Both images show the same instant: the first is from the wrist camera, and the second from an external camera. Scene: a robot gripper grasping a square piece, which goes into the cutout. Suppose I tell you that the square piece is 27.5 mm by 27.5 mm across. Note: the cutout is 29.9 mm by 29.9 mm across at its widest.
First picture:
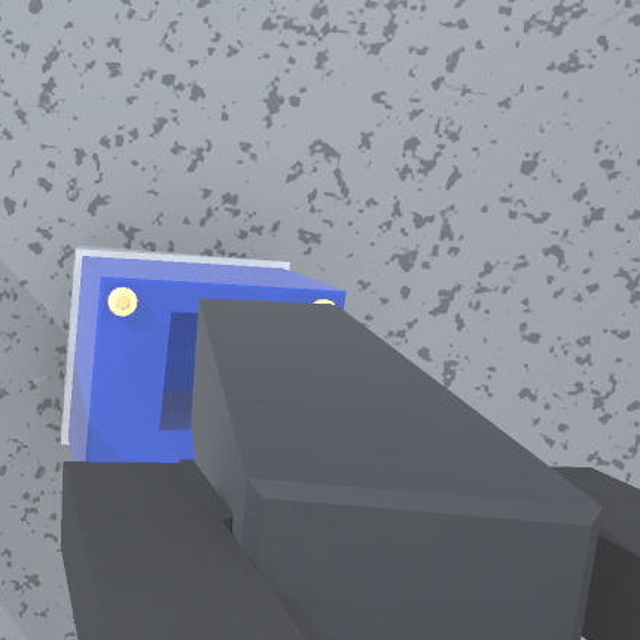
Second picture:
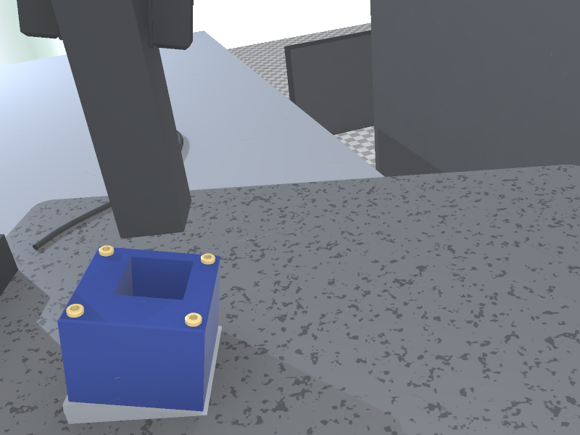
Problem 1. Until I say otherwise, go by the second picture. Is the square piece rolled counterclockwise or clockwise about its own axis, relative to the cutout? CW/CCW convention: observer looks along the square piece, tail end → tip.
counterclockwise
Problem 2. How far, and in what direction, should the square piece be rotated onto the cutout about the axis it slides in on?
2 degrees clockwise
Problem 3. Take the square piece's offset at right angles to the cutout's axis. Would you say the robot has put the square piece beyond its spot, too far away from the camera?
Yes
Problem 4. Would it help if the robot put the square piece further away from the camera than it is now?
No
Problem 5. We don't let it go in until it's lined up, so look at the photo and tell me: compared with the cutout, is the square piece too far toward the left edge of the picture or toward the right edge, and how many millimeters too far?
Toward the right edge, 1.8 mm
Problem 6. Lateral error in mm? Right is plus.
1.8 mm
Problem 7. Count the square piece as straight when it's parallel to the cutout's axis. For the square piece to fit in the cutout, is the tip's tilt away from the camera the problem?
No
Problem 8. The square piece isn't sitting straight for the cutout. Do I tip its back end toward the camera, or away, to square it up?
Toward
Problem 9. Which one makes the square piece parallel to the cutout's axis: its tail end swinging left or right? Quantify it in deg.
right, 11°
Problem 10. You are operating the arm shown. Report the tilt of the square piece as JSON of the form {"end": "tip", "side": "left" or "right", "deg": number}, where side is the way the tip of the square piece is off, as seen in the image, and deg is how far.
{"end": "tip", "side": "right", "deg": 11}
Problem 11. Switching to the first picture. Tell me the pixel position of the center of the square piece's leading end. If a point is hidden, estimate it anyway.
[260, 364]
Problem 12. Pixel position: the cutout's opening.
[225, 375]
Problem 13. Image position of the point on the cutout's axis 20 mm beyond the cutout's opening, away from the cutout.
[250, 398]
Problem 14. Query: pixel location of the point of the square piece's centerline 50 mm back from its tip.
[296, 436]
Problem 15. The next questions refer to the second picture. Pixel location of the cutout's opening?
[155, 277]
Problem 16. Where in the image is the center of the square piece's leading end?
[158, 220]
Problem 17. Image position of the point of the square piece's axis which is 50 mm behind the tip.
[131, 114]
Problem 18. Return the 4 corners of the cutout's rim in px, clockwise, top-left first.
[130, 256], [193, 261], [183, 299], [113, 294]
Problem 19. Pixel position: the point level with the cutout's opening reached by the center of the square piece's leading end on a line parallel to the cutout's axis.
[159, 266]
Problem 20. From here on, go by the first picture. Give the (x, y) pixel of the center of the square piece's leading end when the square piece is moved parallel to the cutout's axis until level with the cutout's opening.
[229, 340]
